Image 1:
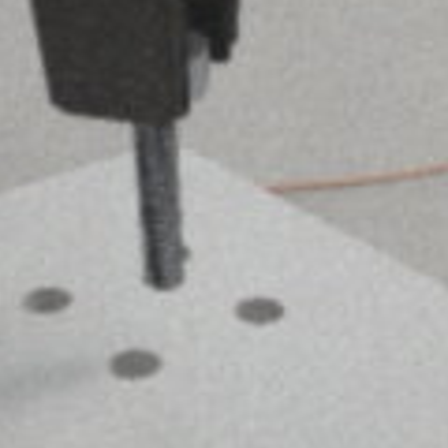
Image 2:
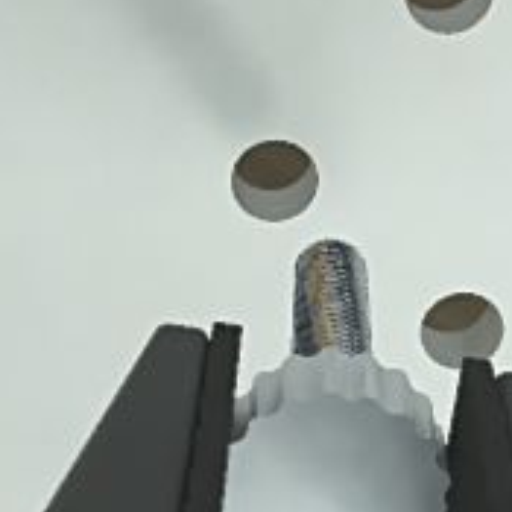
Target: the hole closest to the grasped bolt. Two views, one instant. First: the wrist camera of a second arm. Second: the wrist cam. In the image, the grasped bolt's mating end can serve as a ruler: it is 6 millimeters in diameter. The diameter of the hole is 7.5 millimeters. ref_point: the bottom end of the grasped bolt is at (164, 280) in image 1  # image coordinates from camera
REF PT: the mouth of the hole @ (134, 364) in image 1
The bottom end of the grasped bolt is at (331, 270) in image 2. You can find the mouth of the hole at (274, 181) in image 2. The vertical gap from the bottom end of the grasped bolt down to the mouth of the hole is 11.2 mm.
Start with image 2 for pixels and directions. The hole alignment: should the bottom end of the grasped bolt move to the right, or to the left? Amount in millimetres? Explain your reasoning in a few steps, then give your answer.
Leading end at (331, 270), hole at (274, 181)
Gap along the axis ≈ 11.2 mm
Pushed straight in, it lands at (321, 218)
Its miss has a component of 40.7 px to the right
Scale that way ≈ 11.63 px/mm
Offset = 40.7 / 11.63 = 3.5 mm
Answer: 3.5 mm left

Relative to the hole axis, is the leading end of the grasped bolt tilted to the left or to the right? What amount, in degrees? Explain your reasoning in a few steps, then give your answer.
Leading end at (331, 270)
30 mm back along its center line: (332, 459)
If it were straight, that would be at (366, 464)
The difference has a component of 32.8 px to the left
At about 15.79 px/mm, that's 32.8 / 15.79 = 2.1 mm
Its rear end leans asin(2.1 / 30) = 4° that way, so its leading end points to the right
Answer: 4 deg right

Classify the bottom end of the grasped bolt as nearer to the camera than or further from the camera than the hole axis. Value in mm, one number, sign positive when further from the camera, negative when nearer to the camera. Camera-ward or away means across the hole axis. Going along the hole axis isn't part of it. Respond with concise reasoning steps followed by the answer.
Image 2: leading end at (331, 270), hole at (274, 181)
Image 1: leading end at (164, 280), hole at (134, 364)
Let g be the gap along the axis, d the offset away from image 2's camera, and s the offset to the right in image 2
s ≈ 3.5 mm
In image 2 it looks 7.7 mm out along the axis: 0.36 g + 0.93 d - 0.03 s = 7.7
In image 1 it looks 11.0 mm out along the axis: 0.84 g - 0.06 d + 0.54 s = 11.0
Solving: g = 11.1 mm, d = 4.1 mm
Answer: 4.1

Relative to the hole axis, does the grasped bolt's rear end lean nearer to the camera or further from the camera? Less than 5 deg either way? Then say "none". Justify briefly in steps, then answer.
Leading end at (331, 270)
30 mm back along its center line: (332, 459)
If it were straight, that would be at (366, 464)
The difference has a component of 9.2 px nearer to the camera
At about 13.98 px/mm, that's 9.2 / 13.98 = 0.7 mm
Its rear end leans asin(0.7 / 30) = 1° that way, so its leading end points further from the camera
Answer: none
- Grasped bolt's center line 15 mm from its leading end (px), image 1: (158, 184)
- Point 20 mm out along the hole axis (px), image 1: (129, 234)
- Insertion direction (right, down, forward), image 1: [-0.02, 0.90, 0.44]
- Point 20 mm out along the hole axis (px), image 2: (286, 277)
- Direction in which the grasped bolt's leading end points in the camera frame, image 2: [0.02, -0.28, 0.96]
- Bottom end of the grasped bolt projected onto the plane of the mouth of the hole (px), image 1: (166, 350)
